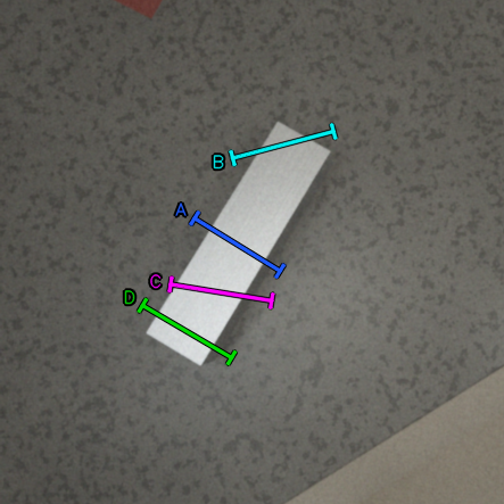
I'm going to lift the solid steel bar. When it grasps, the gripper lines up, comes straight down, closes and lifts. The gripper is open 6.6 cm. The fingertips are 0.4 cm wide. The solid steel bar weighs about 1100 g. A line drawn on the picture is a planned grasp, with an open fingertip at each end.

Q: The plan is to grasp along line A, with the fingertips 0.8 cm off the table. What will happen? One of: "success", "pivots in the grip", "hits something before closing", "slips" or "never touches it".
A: success
